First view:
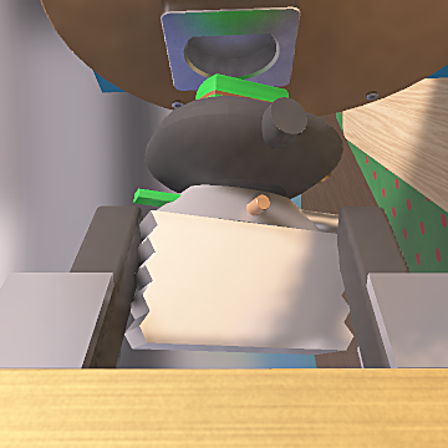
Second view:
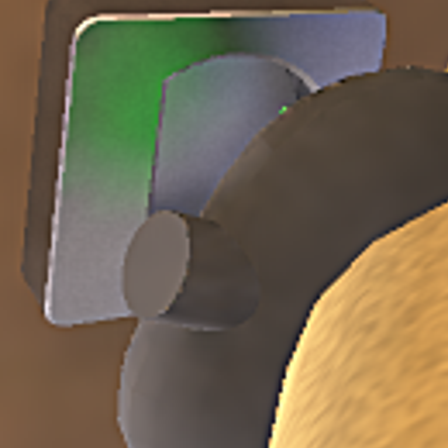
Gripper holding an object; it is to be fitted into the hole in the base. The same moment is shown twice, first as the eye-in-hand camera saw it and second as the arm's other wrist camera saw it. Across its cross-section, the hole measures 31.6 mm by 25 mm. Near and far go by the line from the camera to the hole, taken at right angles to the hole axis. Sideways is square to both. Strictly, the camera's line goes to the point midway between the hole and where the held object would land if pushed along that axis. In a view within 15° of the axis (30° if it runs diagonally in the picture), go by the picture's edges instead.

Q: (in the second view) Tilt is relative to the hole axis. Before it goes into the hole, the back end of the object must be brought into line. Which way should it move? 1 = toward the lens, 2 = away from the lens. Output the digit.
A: 1
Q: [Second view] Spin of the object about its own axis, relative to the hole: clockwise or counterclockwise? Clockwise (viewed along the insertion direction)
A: clockwise
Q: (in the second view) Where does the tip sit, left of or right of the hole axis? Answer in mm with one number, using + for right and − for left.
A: 3
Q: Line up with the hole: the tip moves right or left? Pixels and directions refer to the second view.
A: left
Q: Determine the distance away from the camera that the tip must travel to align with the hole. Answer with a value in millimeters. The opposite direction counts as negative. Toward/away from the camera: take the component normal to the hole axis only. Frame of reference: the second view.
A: 1
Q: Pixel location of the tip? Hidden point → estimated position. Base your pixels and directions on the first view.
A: (242, 94)
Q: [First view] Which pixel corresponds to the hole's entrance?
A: (231, 53)
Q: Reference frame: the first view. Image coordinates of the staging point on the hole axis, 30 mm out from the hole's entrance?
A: (236, 128)
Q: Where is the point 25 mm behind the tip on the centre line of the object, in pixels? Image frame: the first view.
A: (242, 162)
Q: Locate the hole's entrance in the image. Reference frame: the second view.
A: (223, 165)
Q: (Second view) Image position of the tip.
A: (286, 203)
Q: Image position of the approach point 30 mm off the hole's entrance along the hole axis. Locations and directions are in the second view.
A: (324, 279)
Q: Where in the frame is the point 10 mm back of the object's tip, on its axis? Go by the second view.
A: (324, 246)
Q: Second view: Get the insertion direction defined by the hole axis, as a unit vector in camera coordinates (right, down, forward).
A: [-0.56, -0.41, 0.73]
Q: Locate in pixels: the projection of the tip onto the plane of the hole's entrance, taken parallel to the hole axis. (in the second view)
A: (233, 146)
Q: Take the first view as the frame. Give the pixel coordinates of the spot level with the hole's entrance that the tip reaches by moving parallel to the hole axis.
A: (240, 55)
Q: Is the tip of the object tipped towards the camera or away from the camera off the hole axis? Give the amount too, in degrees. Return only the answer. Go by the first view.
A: towards, 2°
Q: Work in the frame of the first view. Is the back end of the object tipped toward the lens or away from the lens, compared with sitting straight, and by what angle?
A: Away from the lens, 2°
